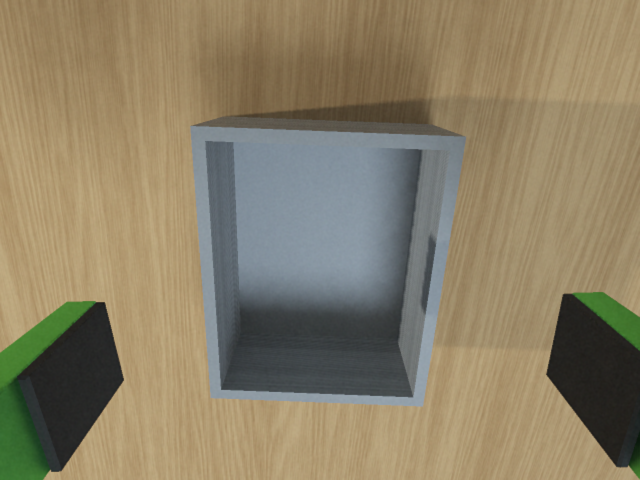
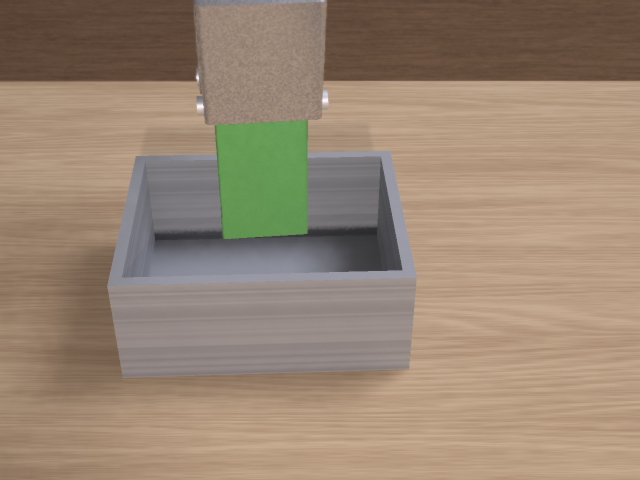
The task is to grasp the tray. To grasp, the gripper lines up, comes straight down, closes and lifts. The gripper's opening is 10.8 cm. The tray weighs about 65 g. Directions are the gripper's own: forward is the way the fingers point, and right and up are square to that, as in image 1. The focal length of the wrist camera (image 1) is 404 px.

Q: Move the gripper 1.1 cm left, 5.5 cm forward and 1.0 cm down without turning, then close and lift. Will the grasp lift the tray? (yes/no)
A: yes

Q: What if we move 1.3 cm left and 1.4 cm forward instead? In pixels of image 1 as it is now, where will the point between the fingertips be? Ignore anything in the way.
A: [285, 309]
